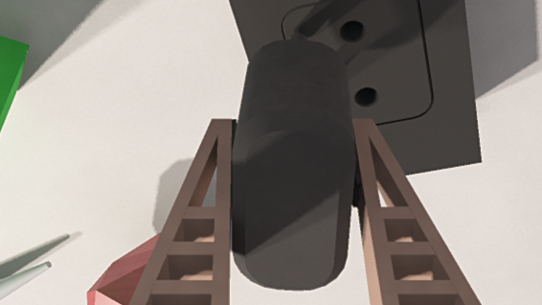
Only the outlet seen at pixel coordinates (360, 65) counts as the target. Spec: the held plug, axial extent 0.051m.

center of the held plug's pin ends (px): [296, 80]
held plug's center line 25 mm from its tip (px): [294, 135]
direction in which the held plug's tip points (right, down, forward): [0.08, -0.44, 0.90]
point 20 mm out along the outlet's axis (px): [370, 123]
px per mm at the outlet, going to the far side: 3.5
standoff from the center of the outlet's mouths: 3.4 mm
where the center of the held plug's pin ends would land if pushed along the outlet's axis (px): [295, 71]
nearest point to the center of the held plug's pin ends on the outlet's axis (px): [361, 74]
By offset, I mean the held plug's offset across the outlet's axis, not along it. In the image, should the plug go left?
No
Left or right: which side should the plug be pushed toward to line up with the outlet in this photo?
right
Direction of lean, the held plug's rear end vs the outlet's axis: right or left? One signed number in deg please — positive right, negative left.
-2
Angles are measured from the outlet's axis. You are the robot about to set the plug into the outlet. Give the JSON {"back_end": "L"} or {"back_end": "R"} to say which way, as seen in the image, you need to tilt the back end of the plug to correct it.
{"back_end": "R"}
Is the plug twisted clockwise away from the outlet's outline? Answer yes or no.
Yes
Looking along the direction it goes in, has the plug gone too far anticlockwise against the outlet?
No
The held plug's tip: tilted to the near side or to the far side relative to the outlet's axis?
far side
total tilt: 12 degrees
